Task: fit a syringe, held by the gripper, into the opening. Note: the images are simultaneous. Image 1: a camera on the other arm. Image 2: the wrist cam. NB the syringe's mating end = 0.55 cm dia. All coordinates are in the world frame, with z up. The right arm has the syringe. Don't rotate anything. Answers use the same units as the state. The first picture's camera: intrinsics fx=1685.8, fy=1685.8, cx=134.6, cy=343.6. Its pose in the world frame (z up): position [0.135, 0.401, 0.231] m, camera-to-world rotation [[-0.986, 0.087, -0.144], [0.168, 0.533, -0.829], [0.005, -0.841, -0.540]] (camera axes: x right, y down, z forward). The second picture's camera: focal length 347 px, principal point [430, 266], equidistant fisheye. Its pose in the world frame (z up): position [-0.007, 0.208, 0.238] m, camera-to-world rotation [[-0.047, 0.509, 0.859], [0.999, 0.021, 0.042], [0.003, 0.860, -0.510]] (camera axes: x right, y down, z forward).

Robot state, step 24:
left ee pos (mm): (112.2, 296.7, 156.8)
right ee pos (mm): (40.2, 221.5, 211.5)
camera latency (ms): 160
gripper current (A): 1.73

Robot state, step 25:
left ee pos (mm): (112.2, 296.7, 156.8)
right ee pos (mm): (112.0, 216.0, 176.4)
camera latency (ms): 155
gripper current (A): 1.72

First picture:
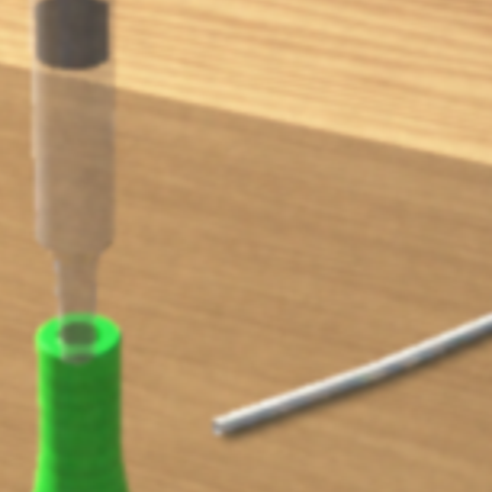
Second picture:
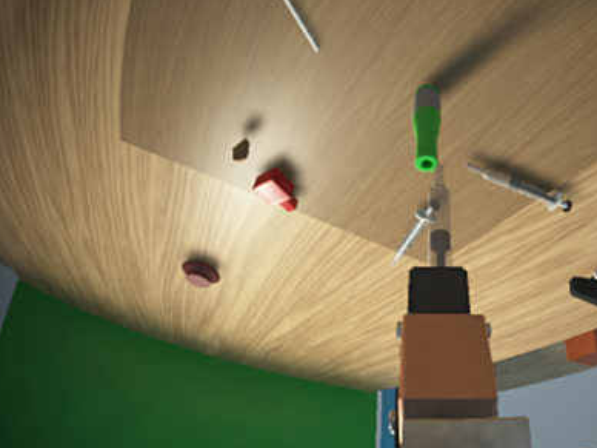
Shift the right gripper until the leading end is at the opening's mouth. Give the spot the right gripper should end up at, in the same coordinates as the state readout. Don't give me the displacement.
(110.9, 210.1, 175.9)
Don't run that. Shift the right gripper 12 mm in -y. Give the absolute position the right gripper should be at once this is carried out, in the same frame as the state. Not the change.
(112.0, 204.0, 176.4)
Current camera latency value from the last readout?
155 ms
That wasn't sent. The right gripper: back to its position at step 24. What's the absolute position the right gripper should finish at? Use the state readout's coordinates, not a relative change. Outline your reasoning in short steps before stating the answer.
Now at (112.0, 216.0, 176.4)
Move by (-71.8, 5.5, 35.1)
x: 112.0 - 71.8 = 40.2
y: 216.0 + 5.5 = 221.5
z: 176.4 + 35.1 = 211.5
Answer: (40.2, 221.5, 211.5)
